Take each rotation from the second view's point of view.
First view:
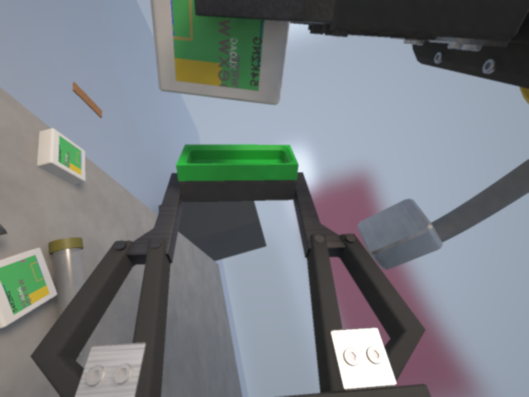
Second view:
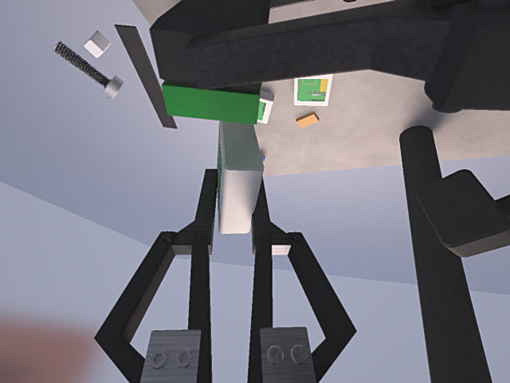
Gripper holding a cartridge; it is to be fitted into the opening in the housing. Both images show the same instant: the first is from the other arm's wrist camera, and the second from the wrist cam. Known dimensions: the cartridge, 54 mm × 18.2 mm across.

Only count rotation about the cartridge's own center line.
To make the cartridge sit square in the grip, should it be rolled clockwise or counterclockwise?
Clockwise
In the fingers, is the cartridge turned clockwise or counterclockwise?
Counterclockwise
